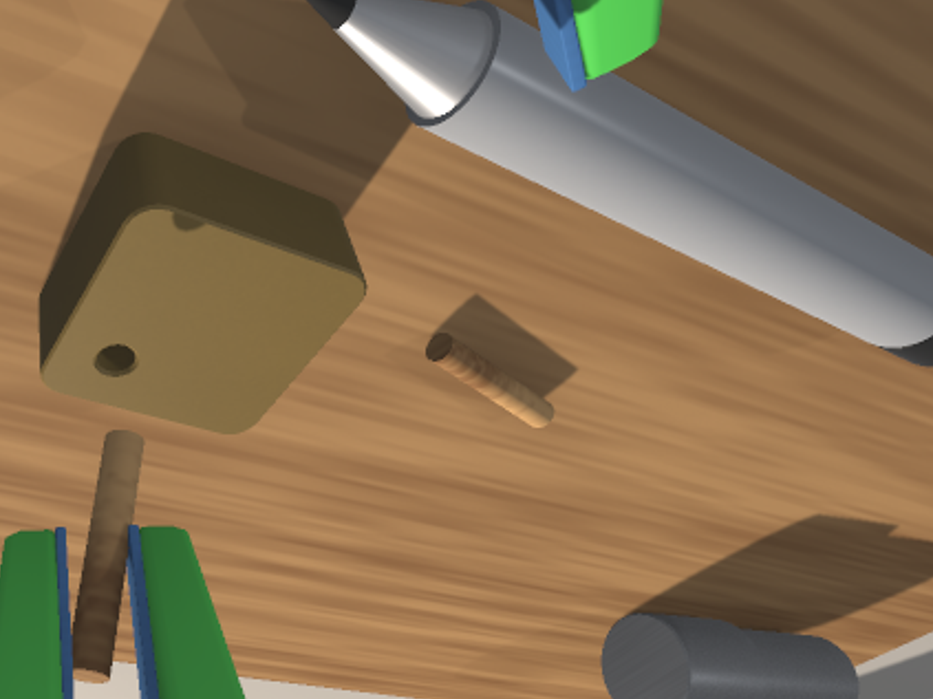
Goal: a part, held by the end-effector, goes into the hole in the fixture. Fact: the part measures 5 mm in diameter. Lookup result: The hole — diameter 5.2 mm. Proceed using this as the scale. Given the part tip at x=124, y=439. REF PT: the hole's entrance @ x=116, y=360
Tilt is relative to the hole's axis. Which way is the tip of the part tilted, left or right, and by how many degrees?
Right, 13 degrees
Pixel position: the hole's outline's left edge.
x=97, y=362
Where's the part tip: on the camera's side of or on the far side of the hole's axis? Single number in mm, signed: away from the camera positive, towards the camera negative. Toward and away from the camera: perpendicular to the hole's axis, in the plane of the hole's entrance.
0.0
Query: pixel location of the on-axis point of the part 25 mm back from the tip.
x=94, y=632
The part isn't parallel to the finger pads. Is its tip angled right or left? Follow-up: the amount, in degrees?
Right, 12°
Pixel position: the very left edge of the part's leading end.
x=105, y=438
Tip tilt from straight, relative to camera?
8° toward the camera.
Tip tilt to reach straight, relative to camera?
8° away from the camera.
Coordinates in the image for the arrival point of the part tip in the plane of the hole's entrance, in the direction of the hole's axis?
x=116, y=360
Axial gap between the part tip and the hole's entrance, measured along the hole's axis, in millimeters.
13.8 mm
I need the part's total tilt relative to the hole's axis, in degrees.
15°
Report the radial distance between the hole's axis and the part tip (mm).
0.0 mm
